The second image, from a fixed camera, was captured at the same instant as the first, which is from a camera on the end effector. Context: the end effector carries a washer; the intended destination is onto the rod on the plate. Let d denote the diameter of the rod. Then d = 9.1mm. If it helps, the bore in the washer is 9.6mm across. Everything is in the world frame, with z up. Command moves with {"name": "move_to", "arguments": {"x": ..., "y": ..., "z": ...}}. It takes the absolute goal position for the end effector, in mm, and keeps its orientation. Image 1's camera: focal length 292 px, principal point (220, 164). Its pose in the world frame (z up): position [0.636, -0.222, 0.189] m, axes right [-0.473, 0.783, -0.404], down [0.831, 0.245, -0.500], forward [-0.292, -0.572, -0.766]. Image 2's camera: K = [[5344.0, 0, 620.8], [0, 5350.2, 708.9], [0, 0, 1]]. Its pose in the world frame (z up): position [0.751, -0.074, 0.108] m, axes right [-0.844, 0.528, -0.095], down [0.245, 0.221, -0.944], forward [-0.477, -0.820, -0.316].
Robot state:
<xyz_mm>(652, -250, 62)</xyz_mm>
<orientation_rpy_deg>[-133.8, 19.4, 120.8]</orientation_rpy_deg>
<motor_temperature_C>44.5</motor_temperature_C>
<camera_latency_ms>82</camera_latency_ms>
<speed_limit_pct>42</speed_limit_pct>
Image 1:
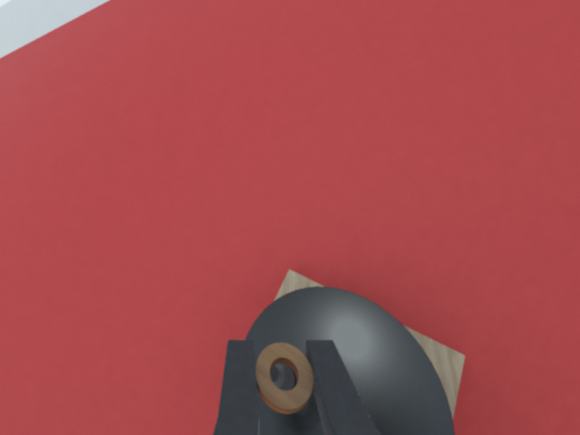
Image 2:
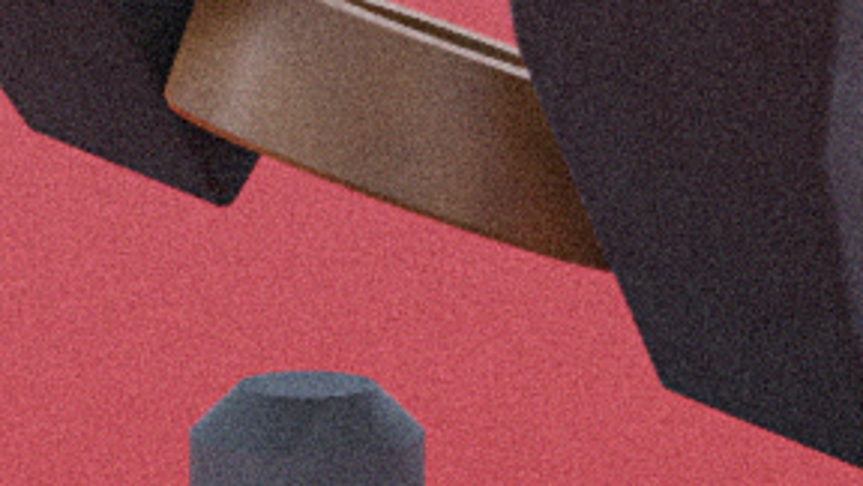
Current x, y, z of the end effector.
(652, -250, 62)
